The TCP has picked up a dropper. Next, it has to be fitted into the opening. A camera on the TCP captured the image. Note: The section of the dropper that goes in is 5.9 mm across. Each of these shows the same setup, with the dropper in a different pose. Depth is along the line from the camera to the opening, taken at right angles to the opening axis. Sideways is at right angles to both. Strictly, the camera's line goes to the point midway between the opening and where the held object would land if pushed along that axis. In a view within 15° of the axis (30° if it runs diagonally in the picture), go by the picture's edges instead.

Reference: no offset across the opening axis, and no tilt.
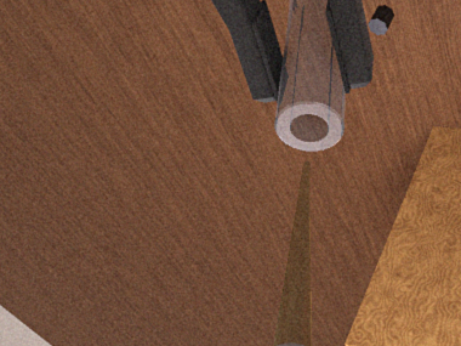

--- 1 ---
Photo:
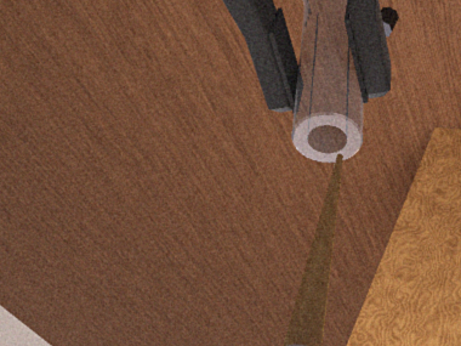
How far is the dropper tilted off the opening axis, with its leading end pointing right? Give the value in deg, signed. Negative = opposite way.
7
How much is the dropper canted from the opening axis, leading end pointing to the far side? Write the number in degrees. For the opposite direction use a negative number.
-4
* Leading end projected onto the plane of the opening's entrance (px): (341, 131)
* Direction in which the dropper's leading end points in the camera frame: [0.15, -0.80, 0.59]

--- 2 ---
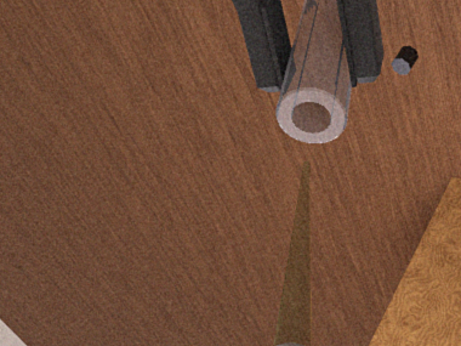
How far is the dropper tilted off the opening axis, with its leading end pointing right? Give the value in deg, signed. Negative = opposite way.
-5
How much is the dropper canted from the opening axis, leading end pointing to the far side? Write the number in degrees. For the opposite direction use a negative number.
-3
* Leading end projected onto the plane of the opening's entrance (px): (311, 137)
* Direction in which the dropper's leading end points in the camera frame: [0.02, -0.76, 0.65]

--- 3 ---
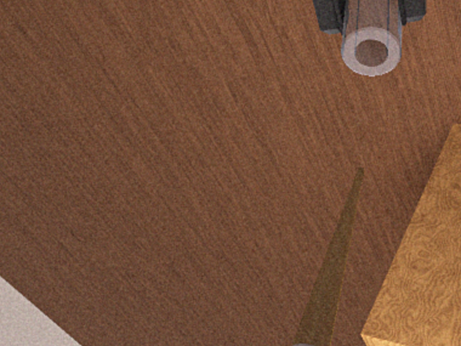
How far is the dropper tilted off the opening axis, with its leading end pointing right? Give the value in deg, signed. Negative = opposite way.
9
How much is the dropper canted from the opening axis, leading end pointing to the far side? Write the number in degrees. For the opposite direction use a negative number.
0
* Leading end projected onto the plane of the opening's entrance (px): (368, 43)
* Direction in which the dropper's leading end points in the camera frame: [0.22, -0.74, 0.63]

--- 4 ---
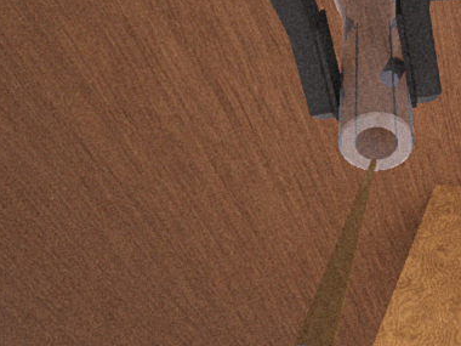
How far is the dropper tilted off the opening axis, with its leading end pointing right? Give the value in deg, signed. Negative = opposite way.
15
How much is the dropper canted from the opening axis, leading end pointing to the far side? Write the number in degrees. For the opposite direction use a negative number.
-8
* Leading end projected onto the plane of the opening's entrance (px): (374, 160)
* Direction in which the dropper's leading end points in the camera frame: [0.27, -0.77, 0.57]

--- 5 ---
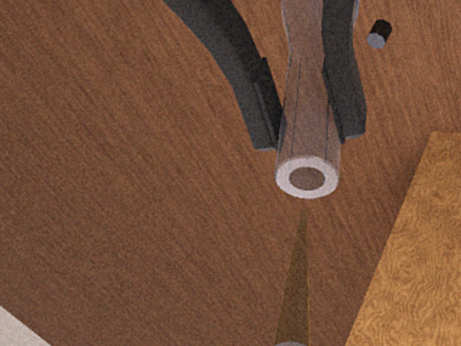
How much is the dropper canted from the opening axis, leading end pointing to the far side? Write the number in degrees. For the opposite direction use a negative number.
17
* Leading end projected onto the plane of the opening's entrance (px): (306, 176)
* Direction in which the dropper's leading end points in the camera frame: [0.00, -0.55, 0.84]

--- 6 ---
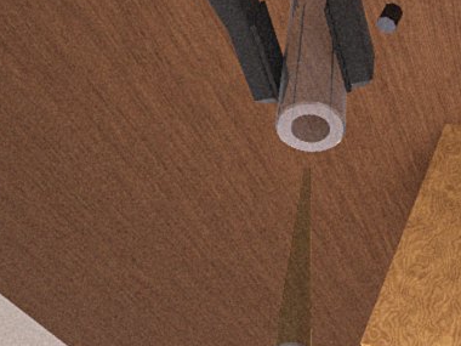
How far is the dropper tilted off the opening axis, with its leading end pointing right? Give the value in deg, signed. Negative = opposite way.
0
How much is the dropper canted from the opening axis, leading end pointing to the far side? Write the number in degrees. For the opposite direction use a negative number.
2
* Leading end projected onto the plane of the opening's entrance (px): (309, 136)
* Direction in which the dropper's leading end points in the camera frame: [0.02, -0.74, 0.67]

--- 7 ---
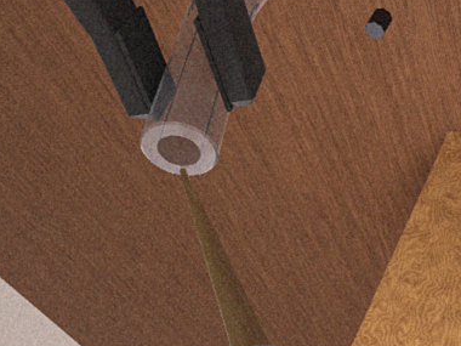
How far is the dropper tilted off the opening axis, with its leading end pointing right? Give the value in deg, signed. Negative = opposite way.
-27
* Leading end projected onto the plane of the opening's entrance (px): (182, 168)
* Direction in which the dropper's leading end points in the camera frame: [-0.41, -0.73, 0.55]
